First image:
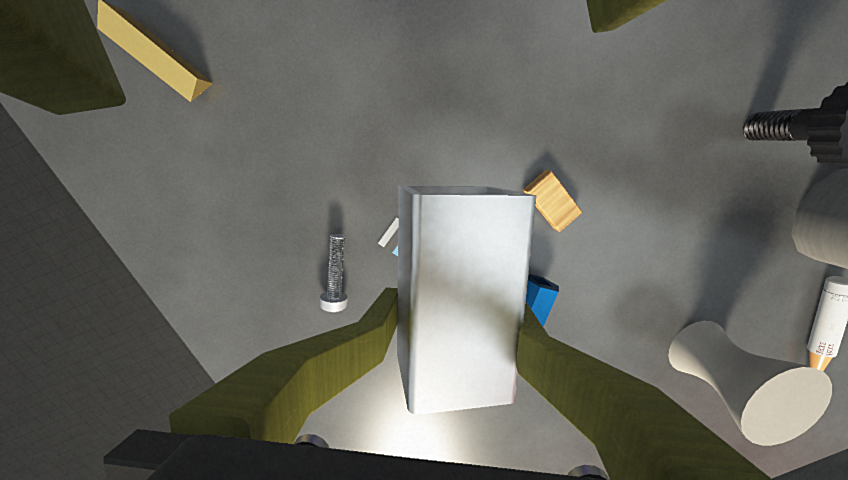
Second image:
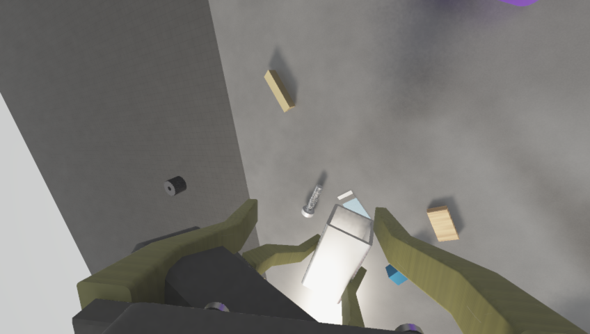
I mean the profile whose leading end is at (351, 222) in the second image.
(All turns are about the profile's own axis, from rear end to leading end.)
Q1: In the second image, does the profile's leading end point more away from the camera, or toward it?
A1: toward

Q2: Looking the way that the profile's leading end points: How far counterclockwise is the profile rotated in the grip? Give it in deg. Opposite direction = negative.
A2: -17

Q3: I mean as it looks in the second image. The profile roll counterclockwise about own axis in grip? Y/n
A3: yes
